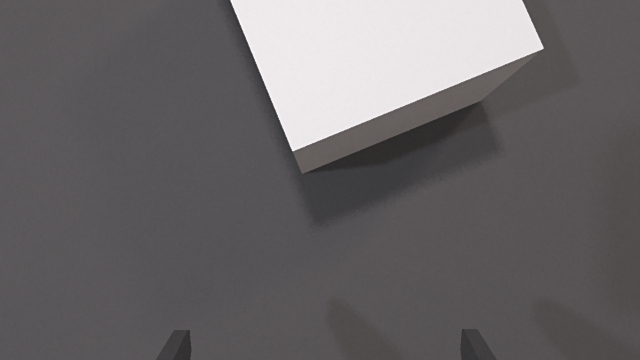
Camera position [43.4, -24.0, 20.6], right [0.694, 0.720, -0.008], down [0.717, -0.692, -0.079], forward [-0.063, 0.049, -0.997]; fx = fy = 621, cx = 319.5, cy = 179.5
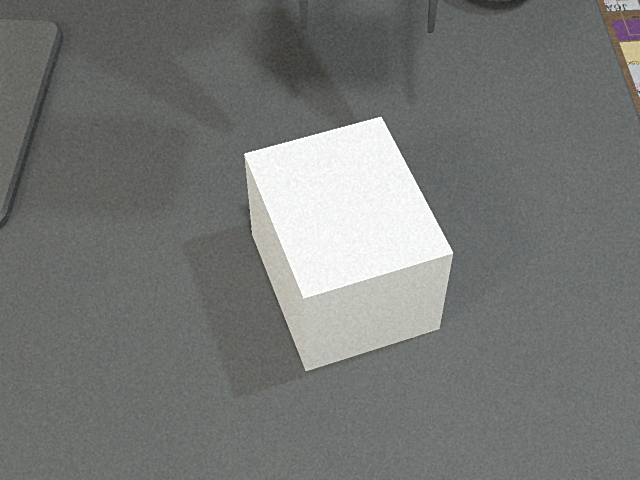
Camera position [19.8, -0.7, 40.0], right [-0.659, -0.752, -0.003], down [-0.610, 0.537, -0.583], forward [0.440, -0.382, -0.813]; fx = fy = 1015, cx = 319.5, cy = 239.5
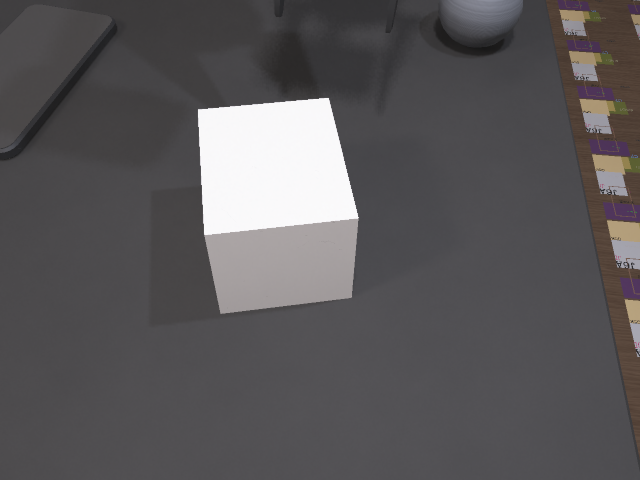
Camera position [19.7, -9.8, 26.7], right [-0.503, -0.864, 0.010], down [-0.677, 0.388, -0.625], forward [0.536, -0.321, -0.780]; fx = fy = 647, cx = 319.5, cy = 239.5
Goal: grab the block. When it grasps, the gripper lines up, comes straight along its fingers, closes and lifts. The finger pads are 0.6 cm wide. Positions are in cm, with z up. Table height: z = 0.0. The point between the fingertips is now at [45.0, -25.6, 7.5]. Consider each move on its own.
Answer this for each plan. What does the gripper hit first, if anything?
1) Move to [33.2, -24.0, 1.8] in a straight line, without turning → The block
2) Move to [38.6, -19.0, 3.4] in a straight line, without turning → The block
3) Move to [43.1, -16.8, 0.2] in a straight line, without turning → The block
